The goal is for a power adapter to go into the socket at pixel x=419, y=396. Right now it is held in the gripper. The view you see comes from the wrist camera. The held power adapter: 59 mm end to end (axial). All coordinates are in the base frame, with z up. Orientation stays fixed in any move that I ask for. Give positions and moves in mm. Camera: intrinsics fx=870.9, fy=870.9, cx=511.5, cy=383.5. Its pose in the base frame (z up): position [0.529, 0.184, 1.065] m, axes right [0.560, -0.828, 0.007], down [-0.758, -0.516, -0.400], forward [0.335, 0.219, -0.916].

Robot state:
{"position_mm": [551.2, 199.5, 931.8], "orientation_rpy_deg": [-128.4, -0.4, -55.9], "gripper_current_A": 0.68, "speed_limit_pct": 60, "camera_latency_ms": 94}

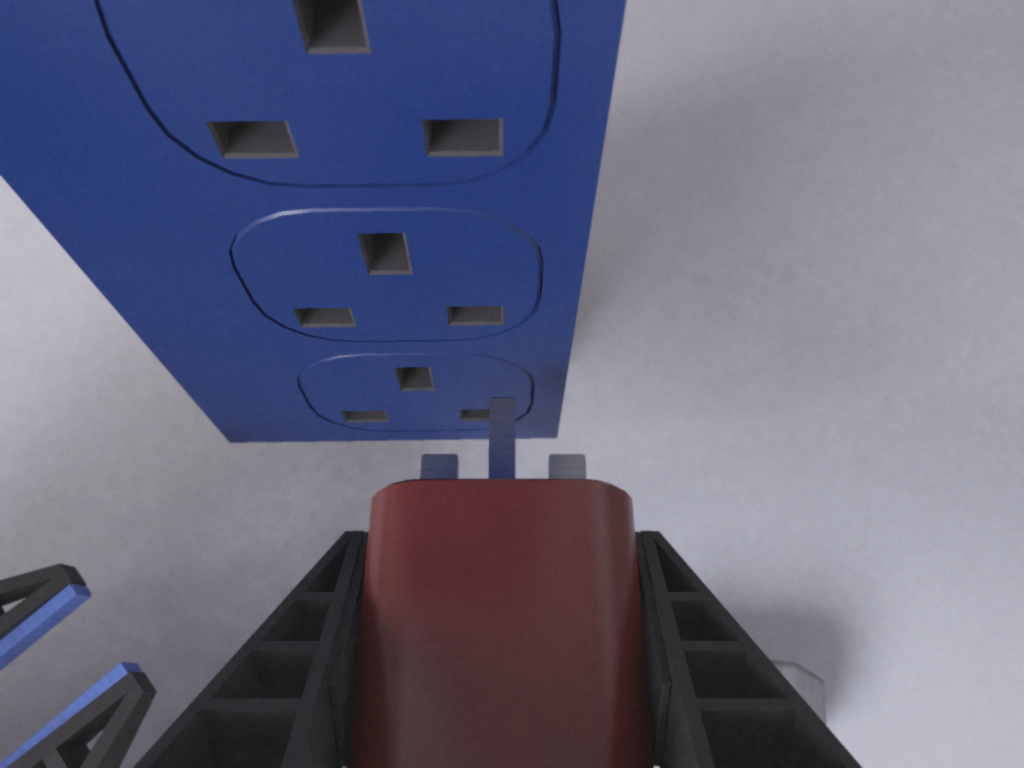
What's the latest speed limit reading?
60%
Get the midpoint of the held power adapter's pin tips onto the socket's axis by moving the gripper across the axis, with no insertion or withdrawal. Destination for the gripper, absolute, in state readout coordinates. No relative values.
[542.7, 211.7, 923.8]
